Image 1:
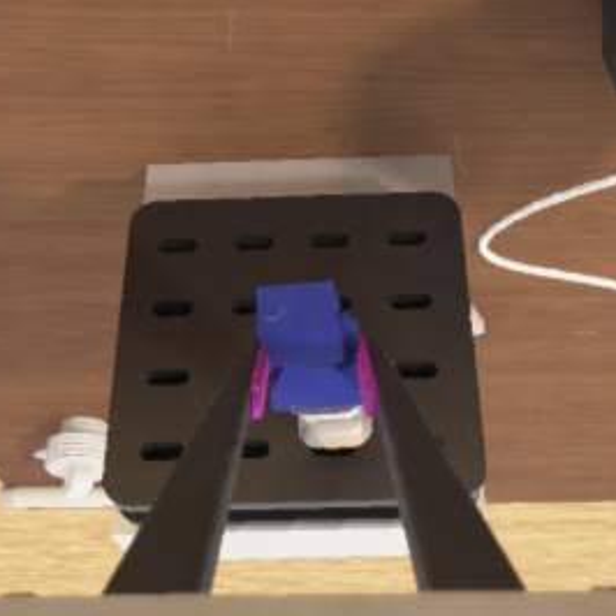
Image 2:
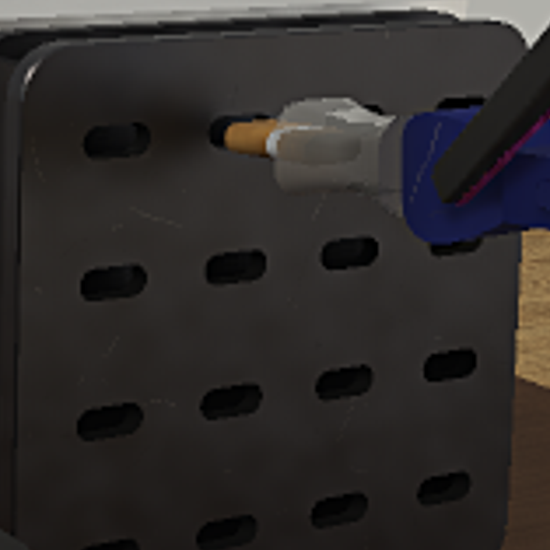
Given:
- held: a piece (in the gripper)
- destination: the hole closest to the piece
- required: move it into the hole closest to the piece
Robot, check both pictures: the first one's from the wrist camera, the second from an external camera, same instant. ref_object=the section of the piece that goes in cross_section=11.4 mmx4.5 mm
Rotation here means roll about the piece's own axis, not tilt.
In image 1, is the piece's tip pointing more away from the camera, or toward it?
Away
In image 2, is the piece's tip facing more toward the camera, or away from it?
Away
